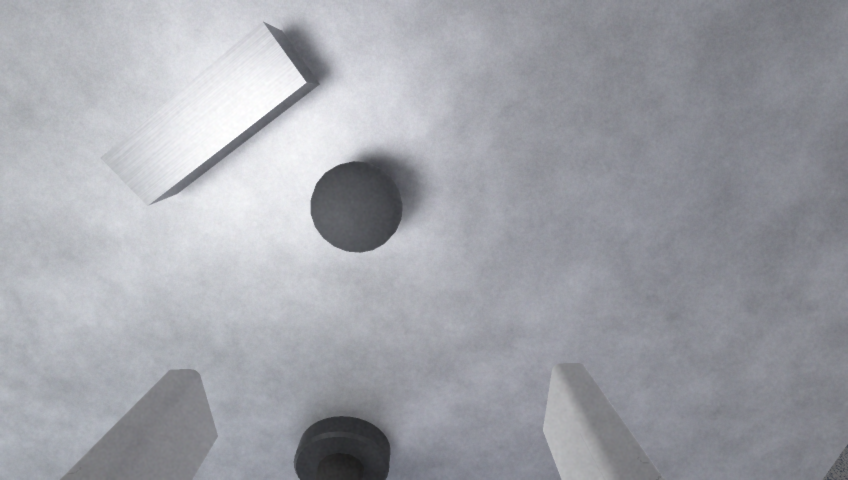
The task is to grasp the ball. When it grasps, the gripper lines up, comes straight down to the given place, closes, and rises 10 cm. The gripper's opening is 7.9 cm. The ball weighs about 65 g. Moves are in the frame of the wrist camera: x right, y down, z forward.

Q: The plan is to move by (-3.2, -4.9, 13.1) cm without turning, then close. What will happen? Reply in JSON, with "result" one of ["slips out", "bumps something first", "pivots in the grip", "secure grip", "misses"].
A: {"result": "slips out"}

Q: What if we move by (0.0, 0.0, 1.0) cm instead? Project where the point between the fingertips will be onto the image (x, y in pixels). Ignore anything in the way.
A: (384, 385)

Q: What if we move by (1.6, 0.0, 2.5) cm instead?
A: (443, 367)
